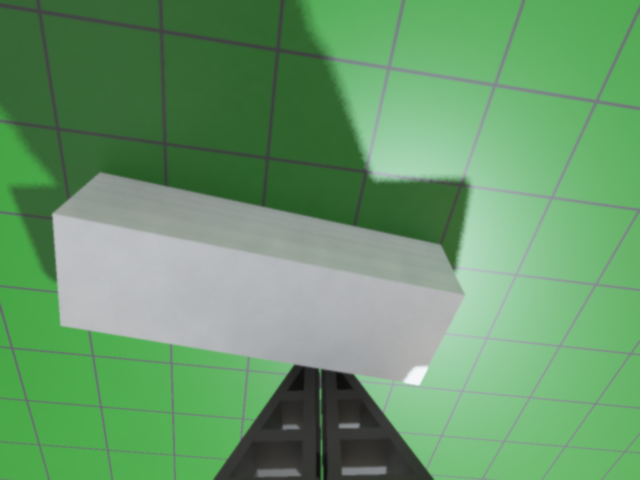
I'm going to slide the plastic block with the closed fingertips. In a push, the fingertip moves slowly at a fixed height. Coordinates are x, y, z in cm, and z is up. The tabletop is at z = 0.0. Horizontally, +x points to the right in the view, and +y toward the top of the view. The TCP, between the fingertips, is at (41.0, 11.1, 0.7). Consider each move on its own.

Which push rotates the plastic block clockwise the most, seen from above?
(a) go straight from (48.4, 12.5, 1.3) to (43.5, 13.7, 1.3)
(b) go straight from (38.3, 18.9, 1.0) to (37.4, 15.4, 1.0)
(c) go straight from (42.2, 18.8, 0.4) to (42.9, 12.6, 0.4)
(c)
